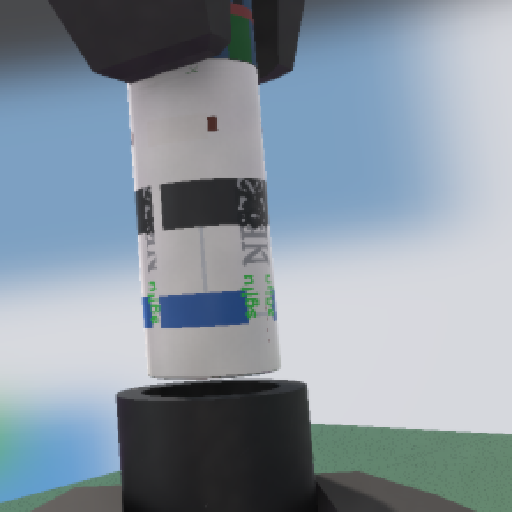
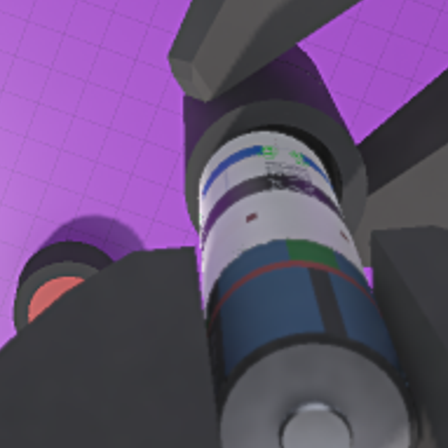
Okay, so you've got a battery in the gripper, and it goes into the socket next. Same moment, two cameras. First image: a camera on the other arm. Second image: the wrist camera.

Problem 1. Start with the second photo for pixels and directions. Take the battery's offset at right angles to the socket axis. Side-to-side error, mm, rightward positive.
-1.7 mm
